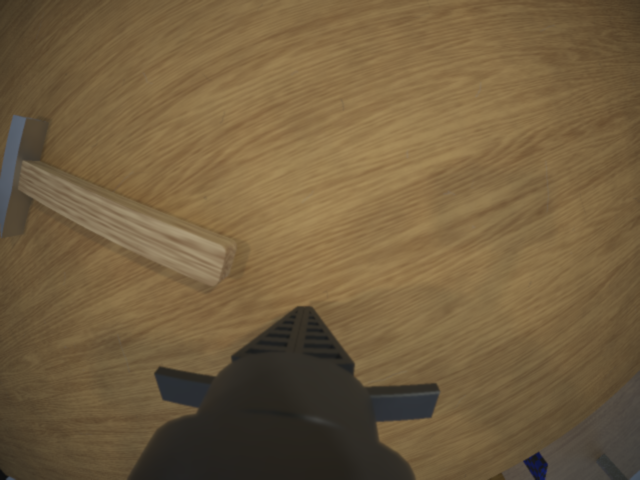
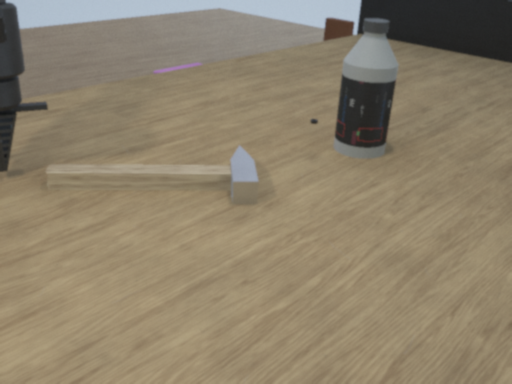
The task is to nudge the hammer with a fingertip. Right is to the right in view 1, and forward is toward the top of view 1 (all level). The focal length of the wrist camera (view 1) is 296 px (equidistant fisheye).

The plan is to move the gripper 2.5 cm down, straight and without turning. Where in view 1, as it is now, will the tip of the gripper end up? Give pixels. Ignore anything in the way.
[307, 302]

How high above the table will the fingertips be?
-1.3 cm

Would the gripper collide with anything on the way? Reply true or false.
true
